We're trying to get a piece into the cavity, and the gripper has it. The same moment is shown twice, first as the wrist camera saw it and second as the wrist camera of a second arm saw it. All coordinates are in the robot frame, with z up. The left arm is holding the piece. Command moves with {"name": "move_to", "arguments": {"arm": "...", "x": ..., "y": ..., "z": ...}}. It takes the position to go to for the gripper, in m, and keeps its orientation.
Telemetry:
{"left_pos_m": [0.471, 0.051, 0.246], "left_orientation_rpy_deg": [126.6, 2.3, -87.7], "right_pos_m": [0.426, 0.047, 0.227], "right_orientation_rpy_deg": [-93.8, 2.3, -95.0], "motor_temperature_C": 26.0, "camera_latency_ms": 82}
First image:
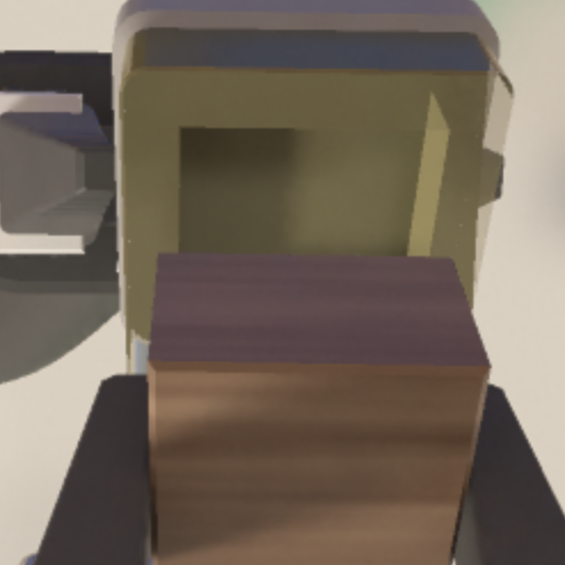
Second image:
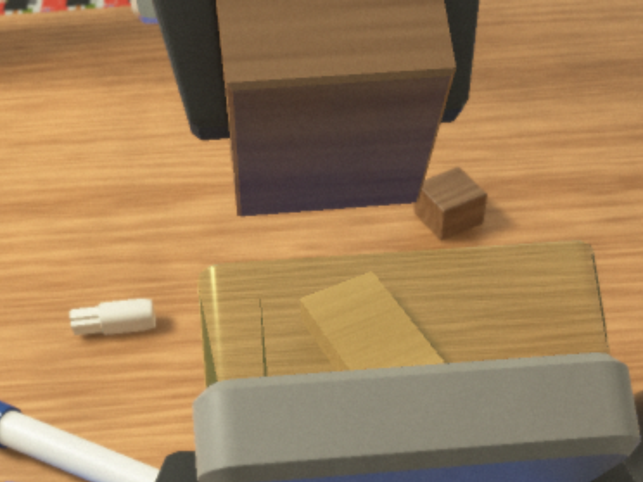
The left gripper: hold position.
{"name": "move_to", "arguments": {"arm": "left", "x": 0.471, "y": 0.051, "z": 0.246}}
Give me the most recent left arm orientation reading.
[126.6, 2.3, -87.7]
